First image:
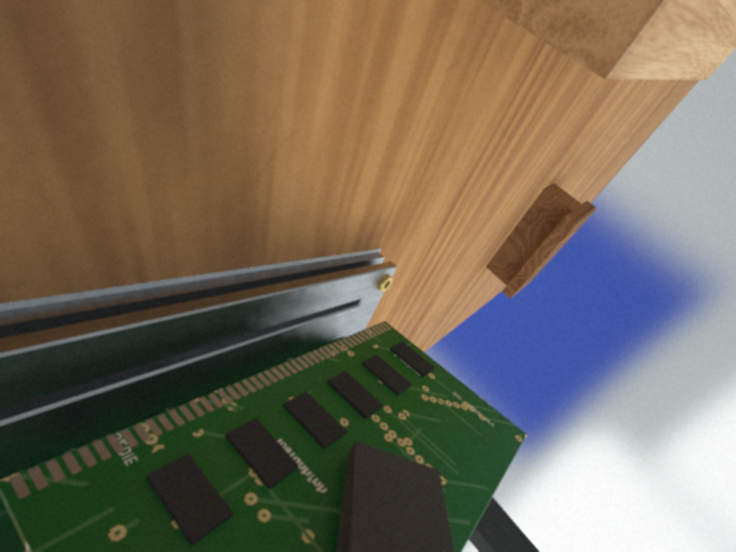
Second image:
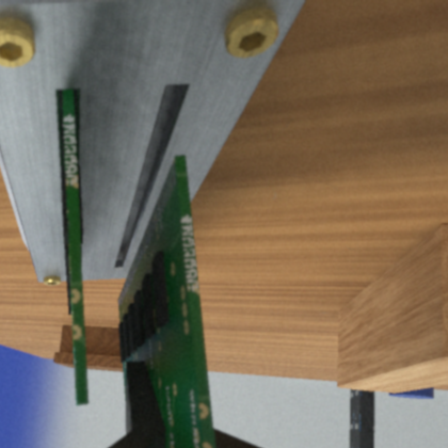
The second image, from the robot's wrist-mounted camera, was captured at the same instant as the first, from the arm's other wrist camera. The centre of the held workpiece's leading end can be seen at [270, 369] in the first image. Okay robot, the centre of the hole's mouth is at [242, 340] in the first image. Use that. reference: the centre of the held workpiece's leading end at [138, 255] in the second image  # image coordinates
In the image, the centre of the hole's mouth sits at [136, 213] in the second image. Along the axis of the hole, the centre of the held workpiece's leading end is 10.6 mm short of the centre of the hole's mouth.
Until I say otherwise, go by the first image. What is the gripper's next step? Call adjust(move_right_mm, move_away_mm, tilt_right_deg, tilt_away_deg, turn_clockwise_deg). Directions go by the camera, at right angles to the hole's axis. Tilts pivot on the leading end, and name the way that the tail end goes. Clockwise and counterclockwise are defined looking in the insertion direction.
adjust(-0.1, -0.4, 0, 0, 0)
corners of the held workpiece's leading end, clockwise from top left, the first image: [20, 470], [380, 322], [378, 326], [19, 478]
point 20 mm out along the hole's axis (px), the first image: [297, 397]
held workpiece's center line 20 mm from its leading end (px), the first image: [331, 431]
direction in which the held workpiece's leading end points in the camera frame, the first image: [-0.73, -0.55, 0.40]
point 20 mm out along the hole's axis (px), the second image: [142, 292]
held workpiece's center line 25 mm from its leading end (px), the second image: [146, 356]
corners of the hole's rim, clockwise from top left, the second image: [166, 92], [184, 91], [123, 267], [115, 267]
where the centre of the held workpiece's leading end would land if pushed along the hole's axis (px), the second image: [135, 214]
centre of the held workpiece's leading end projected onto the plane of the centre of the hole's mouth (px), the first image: [242, 340]
